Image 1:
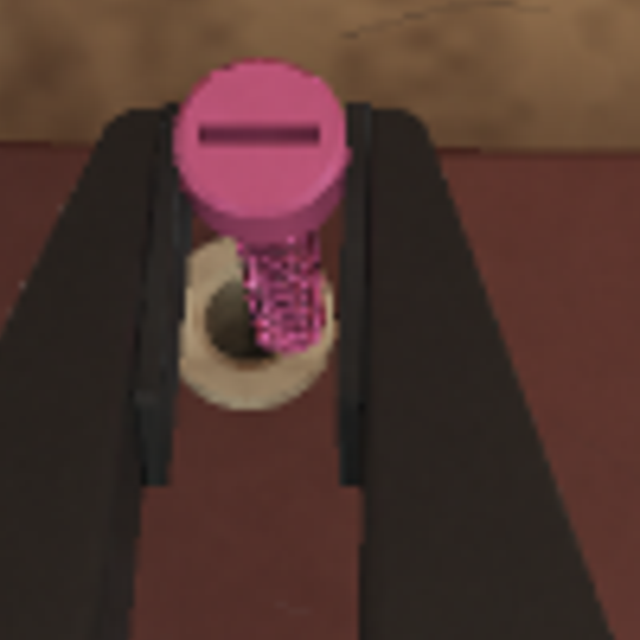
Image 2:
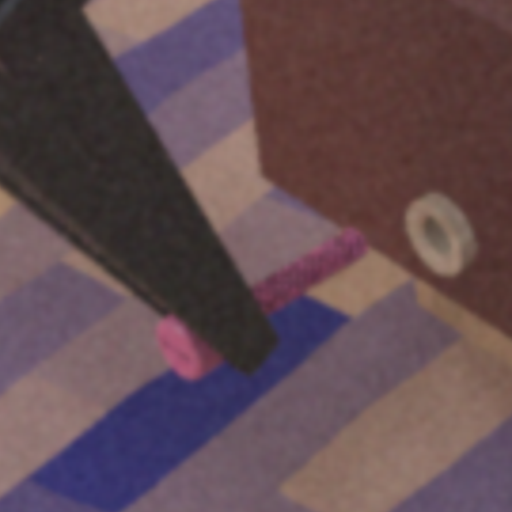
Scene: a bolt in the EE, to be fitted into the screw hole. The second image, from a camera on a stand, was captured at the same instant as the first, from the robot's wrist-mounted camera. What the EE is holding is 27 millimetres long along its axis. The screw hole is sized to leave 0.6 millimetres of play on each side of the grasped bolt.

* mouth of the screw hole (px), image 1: (248, 315)
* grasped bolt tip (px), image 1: (289, 321)
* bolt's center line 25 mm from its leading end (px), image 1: (261, 150)
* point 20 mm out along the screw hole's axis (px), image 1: (230, 200)
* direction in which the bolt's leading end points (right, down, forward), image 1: [0.00, 0.31, 0.95]
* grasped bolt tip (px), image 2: (357, 242)
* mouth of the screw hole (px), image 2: (433, 238)
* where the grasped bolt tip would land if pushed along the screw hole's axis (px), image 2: (416, 208)
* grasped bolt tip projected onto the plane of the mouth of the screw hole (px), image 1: (294, 368)
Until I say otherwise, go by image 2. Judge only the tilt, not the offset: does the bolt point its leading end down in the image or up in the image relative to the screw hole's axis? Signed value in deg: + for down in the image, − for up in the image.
-1
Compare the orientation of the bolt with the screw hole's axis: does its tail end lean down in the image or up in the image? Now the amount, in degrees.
down, 1°
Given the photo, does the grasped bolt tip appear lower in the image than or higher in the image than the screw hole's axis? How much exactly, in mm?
higher, 4.1 mm
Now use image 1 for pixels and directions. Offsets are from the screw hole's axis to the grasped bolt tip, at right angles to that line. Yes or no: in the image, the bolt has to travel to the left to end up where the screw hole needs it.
Yes
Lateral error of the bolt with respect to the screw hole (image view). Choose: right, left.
Right
